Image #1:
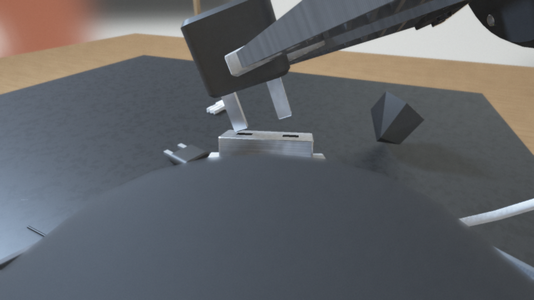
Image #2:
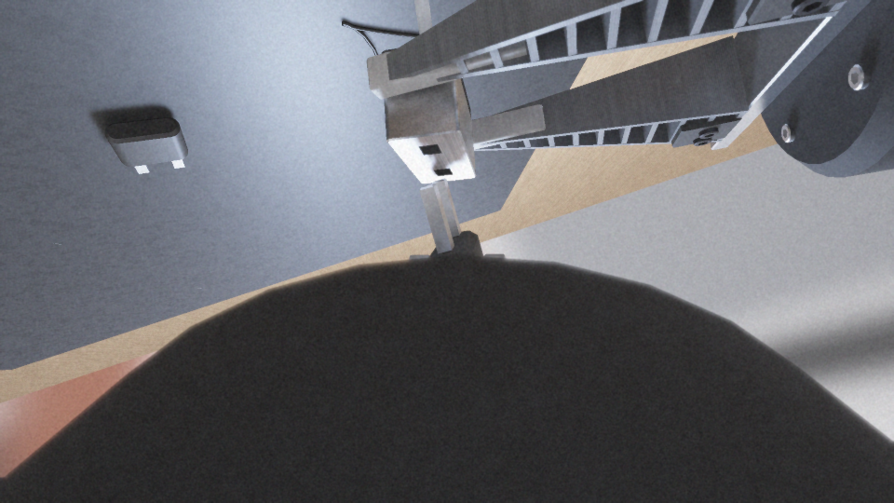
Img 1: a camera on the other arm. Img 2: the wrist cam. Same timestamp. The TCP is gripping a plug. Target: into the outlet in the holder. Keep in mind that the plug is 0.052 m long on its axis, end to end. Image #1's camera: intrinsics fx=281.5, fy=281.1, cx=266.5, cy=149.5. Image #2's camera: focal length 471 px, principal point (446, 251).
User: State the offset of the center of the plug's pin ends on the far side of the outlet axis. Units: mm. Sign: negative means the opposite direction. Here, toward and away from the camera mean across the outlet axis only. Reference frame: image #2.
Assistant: 2.6
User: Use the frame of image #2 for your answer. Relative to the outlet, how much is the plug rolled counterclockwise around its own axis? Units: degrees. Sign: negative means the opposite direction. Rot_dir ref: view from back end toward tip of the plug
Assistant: 1.4
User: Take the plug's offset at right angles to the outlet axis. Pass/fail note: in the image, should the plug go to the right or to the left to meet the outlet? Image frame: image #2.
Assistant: To the right
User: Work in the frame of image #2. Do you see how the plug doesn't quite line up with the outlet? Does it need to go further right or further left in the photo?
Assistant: It needs to go further right.
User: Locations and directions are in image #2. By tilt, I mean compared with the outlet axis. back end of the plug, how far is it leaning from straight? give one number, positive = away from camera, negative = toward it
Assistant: +17.2°
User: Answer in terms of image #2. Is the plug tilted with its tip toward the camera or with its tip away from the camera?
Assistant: It's tilted 17.2° with its tip toward the camera.
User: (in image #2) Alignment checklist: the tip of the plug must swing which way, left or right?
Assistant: right
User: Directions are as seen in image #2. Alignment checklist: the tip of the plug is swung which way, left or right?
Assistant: left
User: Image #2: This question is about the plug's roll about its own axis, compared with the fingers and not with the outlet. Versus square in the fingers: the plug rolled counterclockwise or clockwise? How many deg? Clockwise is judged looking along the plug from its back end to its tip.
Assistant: Counterclockwise, 6.1 deg
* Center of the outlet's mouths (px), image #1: (267, 134)
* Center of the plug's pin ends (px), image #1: (263, 123)
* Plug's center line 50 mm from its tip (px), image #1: (224, 13)
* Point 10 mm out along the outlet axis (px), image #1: (267, 113)
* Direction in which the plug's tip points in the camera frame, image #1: [0.32, 0.88, 0.35]
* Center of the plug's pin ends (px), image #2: (433, 182)
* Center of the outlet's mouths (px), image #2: (437, 162)
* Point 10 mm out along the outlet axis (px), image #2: (440, 195)
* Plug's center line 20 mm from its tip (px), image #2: (452, 247)
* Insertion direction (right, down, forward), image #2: [-0.07, -0.99, 0.12]
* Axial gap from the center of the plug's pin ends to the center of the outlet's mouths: 5.3 mm
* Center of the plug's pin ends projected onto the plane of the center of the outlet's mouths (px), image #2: (432, 165)
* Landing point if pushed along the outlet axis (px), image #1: (263, 134)
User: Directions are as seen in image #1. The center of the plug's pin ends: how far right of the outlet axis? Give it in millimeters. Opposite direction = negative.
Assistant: -2.0
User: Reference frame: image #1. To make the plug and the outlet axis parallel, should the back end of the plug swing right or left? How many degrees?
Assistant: Right, 19.7 deg
